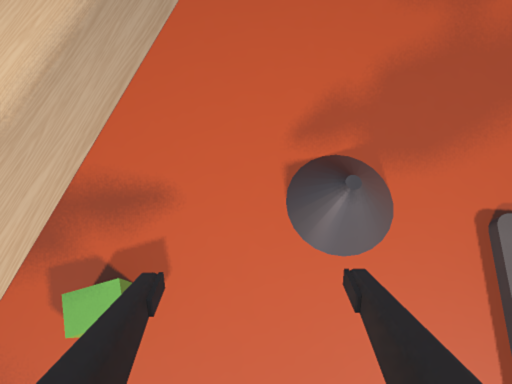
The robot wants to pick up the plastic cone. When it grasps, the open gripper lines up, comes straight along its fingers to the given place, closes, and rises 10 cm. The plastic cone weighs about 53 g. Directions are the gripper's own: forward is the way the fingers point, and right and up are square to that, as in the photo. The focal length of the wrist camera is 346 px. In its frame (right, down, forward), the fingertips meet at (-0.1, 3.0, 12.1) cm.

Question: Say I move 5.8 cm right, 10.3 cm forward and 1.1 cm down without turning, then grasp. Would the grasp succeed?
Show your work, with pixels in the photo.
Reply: Open fingertips: (294, 202) and (391, 200)
Their height above the table: 1.5 cm
Way in: clear.
The fingers overlap it by 1.5 cm from their tips.
They meet a corner or a slope.
That's too steep for friction to hold.
Answer: No.

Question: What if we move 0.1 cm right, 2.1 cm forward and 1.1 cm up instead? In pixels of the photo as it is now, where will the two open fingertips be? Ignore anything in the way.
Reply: (175, 225) and (333, 222)

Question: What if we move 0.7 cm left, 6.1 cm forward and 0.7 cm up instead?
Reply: (177, 199) and (299, 197)

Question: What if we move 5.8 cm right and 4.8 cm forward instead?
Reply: (310, 221) and (439, 219)
